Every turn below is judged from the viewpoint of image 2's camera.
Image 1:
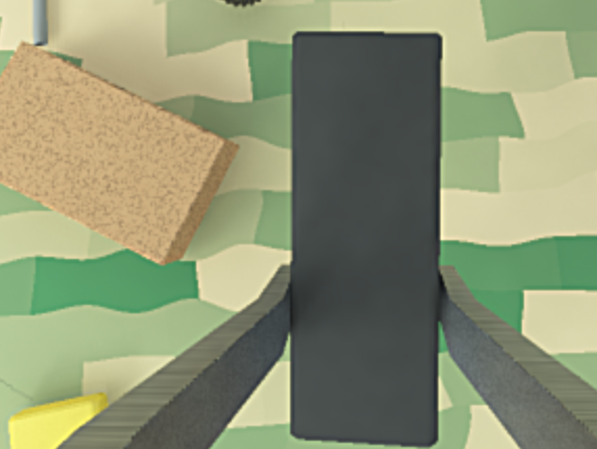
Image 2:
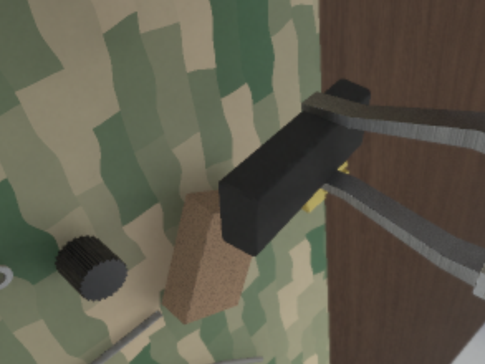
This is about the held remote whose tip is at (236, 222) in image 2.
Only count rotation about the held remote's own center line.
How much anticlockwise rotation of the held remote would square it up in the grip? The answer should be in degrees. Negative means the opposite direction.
6
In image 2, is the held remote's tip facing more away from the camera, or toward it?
toward
